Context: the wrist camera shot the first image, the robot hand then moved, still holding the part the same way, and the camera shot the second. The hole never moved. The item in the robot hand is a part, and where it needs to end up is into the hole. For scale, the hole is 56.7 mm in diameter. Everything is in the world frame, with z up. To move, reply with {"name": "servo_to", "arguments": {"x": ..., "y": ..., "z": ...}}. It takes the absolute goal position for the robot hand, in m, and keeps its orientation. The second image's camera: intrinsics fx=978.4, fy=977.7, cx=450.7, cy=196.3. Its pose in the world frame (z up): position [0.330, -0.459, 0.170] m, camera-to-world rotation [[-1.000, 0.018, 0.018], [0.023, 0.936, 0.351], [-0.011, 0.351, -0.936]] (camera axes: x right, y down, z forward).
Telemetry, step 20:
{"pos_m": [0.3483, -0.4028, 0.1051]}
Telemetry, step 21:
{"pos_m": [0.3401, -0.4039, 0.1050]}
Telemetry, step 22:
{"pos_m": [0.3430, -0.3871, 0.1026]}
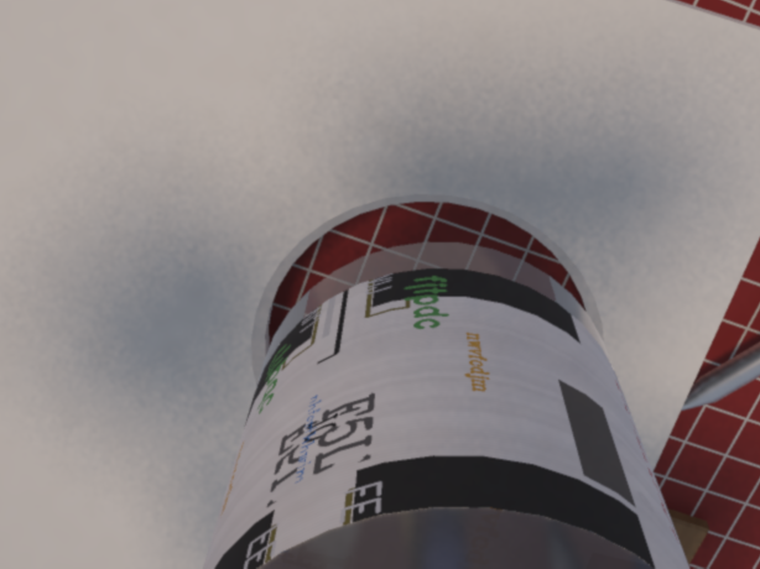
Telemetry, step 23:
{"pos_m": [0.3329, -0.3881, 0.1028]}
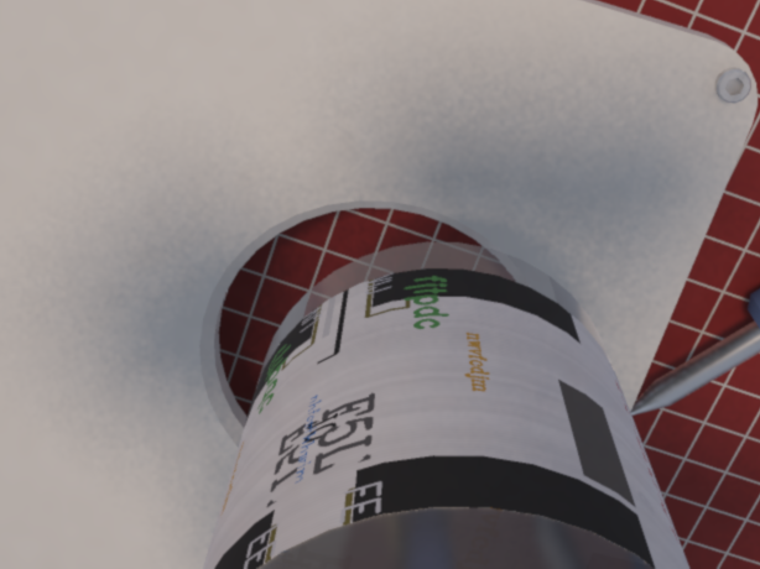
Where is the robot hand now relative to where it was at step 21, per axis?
[-0.0072, 0.0158, -0.0022]
